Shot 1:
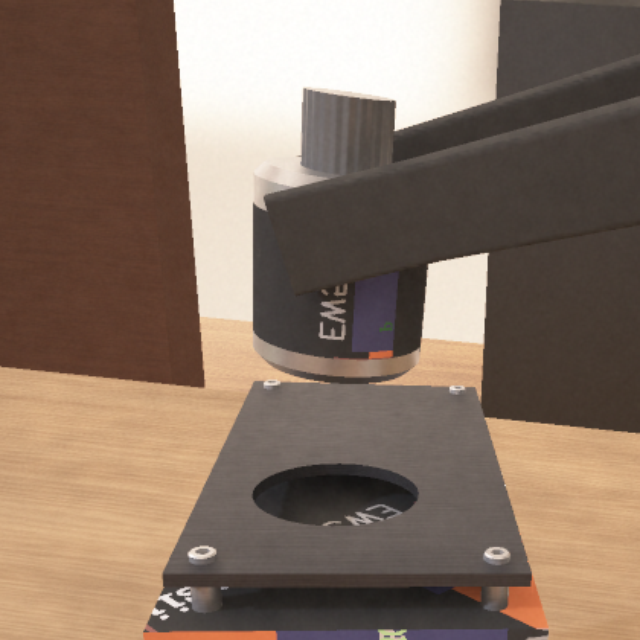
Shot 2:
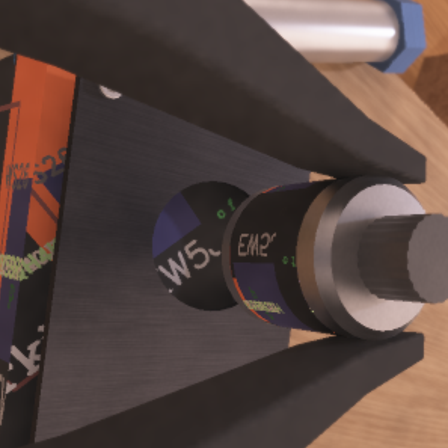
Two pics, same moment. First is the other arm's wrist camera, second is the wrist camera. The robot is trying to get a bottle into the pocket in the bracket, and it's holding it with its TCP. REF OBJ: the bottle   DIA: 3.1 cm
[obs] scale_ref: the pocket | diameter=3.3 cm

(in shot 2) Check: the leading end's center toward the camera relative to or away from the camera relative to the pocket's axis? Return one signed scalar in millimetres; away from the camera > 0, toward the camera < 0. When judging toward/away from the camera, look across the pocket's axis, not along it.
-1
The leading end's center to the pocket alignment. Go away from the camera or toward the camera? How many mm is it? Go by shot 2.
Away, 1 mm
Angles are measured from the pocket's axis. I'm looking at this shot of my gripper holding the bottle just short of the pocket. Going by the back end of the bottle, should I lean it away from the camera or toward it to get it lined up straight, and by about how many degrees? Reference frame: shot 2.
Away from the camera, 4°
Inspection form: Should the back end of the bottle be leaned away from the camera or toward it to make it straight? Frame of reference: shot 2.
The back end should be leaned 4° away from the camera.
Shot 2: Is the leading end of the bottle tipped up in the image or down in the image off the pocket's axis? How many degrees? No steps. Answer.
Down, 3°
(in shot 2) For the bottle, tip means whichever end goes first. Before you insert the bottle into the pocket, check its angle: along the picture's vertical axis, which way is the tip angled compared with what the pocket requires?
Down
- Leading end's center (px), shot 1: (337, 360)
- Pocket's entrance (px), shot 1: (336, 492)
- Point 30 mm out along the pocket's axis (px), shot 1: (333, 344)
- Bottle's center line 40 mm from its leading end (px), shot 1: (348, 133)
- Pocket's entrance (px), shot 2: (217, 246)
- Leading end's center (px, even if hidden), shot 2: (281, 256)
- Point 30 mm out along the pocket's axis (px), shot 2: (293, 254)
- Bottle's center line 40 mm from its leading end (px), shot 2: (411, 258)
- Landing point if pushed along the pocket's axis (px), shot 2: (215, 249)
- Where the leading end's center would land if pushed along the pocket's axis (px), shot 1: (339, 490)
